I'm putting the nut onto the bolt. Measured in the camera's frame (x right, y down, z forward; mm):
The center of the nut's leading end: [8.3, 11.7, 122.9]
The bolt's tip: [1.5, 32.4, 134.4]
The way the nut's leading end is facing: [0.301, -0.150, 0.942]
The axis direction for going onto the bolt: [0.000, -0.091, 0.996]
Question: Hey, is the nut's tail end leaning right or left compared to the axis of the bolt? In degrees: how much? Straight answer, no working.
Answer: Left, 18°
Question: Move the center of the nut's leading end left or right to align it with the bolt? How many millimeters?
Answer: Left, 6.8 mm
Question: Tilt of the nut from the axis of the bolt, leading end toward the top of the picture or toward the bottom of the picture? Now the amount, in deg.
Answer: Up, 4°
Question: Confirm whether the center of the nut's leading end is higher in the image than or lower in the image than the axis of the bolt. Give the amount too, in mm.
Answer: Higher, 21.7 mm
